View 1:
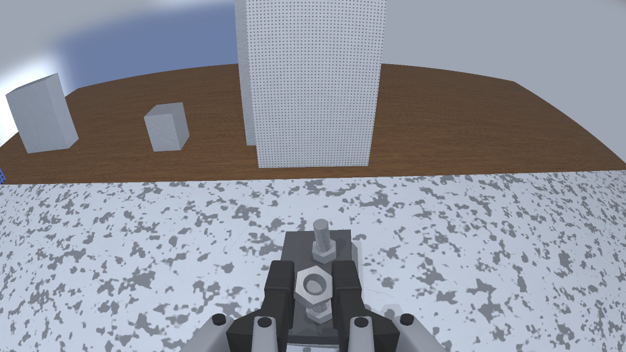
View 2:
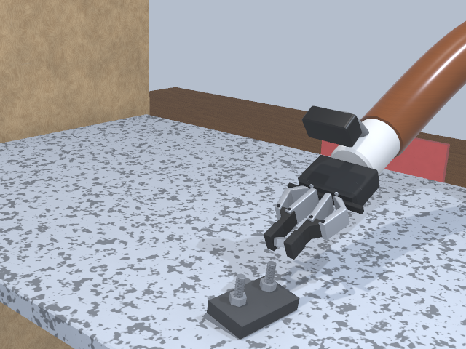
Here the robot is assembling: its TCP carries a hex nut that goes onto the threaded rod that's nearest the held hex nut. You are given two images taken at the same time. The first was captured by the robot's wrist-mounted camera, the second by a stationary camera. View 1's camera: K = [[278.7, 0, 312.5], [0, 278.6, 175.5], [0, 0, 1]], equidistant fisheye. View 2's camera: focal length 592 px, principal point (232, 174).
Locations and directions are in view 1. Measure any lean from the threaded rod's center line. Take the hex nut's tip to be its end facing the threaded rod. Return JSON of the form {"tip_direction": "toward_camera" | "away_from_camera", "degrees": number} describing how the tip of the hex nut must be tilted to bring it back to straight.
{"tip_direction": "toward_camera", "degrees": 16}
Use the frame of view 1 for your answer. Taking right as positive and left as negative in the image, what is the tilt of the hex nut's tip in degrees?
-16°
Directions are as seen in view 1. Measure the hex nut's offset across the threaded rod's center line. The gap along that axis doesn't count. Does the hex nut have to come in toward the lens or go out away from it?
out
